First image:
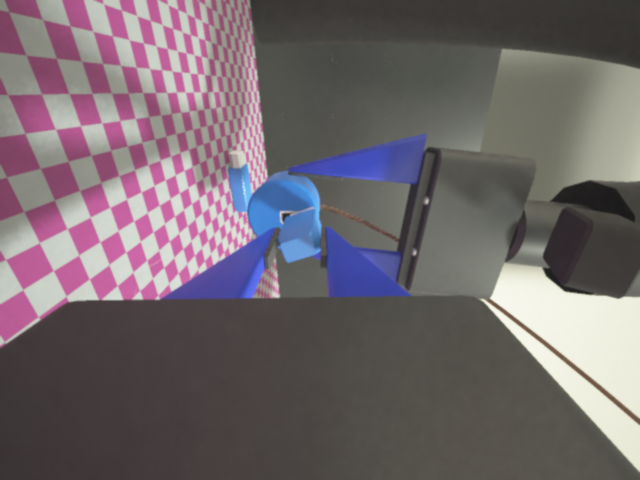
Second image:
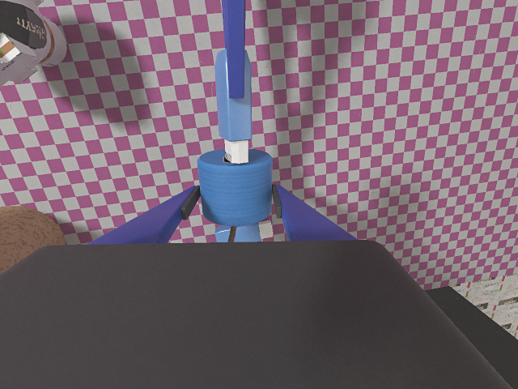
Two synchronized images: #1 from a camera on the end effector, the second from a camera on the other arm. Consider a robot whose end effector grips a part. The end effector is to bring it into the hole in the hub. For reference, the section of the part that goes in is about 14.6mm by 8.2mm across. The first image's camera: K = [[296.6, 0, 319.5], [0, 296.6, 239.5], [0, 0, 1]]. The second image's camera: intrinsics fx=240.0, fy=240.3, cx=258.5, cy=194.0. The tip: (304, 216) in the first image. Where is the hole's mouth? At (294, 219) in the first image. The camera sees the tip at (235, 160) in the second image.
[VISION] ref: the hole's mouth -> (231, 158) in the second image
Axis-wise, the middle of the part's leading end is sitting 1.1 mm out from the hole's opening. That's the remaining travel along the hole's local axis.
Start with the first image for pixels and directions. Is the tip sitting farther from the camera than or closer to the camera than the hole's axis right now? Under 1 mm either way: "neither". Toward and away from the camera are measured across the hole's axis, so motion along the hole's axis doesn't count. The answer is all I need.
Closer
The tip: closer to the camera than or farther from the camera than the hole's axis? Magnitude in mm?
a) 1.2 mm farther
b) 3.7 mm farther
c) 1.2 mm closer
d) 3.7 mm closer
d
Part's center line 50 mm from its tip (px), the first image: (298, 249)
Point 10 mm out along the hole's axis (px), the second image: (231, 140)
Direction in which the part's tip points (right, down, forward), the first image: [0.01, -0.36, 0.93]
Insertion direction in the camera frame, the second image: [0.00, 0.92, 0.40]
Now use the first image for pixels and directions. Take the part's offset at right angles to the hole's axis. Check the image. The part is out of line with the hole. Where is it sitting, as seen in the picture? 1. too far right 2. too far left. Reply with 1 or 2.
1
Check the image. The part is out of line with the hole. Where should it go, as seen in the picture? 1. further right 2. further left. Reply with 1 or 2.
2
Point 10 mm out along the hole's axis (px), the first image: (292, 224)
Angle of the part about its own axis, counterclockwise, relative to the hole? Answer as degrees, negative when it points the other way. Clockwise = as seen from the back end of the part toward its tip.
+17
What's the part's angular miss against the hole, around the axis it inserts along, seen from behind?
17 degrees counterclockwise
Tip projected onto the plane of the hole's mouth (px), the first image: (304, 216)
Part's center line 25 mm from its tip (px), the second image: (233, 110)
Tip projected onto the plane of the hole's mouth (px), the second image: (236, 162)
